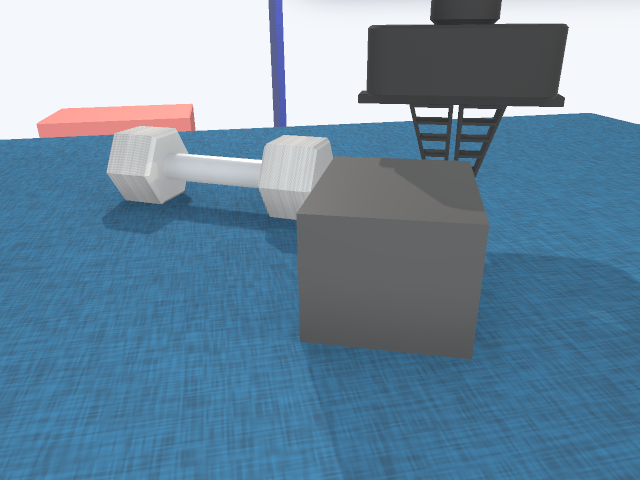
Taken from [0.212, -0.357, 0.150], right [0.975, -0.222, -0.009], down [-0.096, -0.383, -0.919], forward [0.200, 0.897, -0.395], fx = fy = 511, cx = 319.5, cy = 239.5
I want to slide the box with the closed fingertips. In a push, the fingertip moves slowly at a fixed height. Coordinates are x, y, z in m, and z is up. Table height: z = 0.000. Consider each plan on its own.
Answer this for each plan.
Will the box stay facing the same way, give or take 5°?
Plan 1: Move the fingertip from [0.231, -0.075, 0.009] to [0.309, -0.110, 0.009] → Yes.
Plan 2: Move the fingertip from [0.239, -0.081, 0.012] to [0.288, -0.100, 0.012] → Yes.
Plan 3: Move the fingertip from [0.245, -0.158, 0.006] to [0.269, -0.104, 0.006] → No.
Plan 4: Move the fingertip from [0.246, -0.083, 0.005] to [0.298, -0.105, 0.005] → Yes.
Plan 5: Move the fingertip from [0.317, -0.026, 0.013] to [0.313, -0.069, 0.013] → Yes.
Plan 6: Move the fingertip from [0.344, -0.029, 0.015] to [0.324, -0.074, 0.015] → Yes.
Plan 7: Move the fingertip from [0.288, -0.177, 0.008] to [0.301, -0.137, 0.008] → Yes.
